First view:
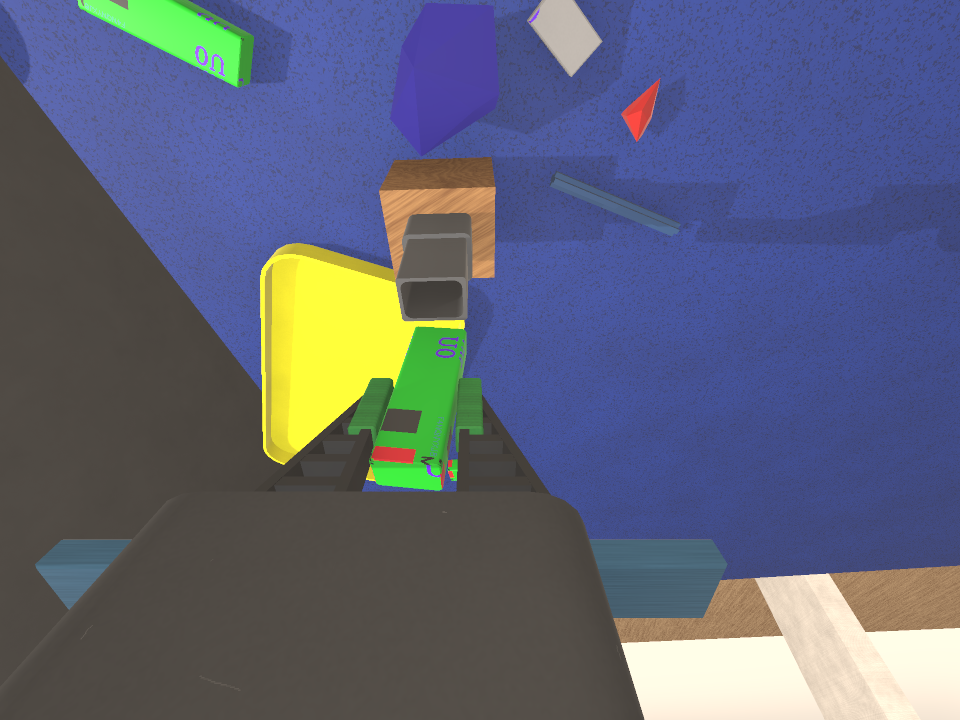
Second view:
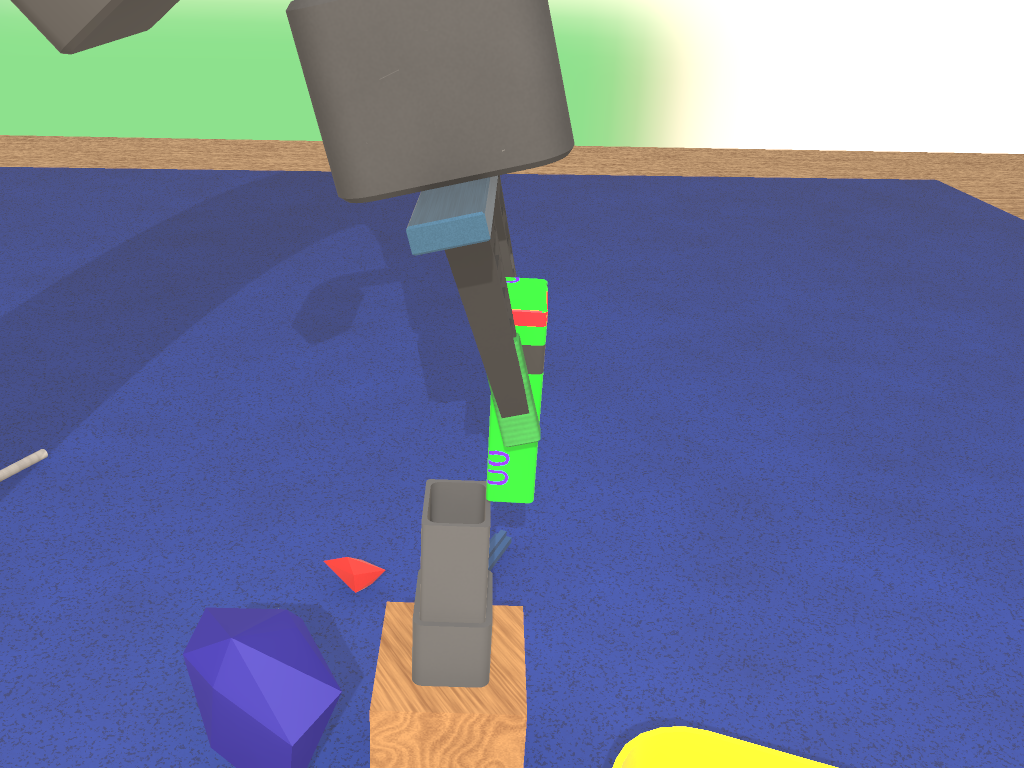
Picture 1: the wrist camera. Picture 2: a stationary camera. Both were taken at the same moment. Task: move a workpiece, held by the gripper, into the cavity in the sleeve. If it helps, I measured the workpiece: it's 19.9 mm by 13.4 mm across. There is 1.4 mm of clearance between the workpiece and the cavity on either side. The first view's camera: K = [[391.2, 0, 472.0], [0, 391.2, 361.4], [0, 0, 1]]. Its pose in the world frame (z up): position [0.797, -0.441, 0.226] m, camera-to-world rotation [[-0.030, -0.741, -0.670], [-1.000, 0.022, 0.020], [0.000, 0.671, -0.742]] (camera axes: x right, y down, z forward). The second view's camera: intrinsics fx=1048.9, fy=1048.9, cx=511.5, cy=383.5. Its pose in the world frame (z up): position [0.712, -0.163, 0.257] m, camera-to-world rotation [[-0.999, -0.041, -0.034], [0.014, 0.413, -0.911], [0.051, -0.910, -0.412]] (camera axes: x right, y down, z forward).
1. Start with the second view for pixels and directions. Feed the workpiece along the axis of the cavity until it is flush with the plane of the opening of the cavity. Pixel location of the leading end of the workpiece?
(509, 500)

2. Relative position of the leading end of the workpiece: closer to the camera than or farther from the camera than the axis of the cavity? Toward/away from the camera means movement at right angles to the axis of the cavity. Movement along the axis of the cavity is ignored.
farther

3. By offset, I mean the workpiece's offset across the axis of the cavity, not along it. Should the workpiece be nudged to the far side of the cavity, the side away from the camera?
No

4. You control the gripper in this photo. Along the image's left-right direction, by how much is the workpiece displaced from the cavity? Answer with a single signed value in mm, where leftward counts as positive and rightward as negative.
-15.0 mm

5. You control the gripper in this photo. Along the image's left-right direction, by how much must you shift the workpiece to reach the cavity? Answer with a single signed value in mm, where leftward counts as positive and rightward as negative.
+15.0 mm

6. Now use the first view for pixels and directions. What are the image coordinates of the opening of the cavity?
(432, 300)

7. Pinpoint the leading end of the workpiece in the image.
(441, 340)

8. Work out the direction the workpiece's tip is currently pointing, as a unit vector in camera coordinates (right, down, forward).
[0.10, -0.67, 0.74]

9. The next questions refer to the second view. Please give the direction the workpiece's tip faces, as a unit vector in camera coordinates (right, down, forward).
[-0.05, 0.86, 0.50]

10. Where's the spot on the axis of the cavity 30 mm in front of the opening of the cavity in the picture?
(460, 408)

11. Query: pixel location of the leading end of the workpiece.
(510, 482)

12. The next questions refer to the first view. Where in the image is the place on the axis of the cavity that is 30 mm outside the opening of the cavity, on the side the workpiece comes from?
(425, 352)

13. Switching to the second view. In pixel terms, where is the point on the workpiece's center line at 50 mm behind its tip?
(519, 327)

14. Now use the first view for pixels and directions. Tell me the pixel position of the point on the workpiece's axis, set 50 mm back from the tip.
(414, 446)

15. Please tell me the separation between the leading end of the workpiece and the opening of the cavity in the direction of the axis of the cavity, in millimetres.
5.9 mm

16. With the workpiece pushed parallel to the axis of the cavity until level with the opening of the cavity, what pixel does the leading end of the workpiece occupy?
(442, 331)

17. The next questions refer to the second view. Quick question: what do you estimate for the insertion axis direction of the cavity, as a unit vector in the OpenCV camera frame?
[-0.05, 0.91, 0.41]

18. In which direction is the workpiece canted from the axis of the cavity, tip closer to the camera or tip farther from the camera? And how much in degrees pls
farther, 6°

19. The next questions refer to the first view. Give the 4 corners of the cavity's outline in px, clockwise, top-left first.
(399, 281), (461, 280), (463, 317), (405, 318)

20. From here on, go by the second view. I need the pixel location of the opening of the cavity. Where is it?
(457, 502)

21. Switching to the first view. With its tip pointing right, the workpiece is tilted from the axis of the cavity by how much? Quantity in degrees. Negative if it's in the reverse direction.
6

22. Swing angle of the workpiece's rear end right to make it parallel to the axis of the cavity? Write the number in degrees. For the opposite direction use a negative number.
6
